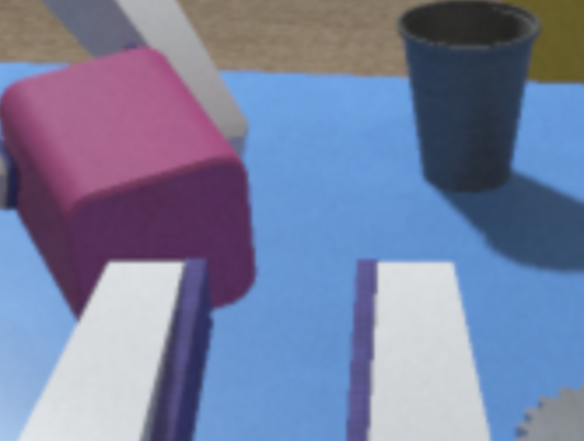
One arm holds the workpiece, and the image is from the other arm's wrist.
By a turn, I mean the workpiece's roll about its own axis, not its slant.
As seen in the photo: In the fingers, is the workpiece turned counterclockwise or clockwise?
counterclockwise

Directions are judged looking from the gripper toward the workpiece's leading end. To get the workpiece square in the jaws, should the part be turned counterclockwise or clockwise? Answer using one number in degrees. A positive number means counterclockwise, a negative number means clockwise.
10.5

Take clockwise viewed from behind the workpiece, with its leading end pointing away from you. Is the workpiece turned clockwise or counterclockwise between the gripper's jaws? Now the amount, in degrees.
clockwise, 10.5°
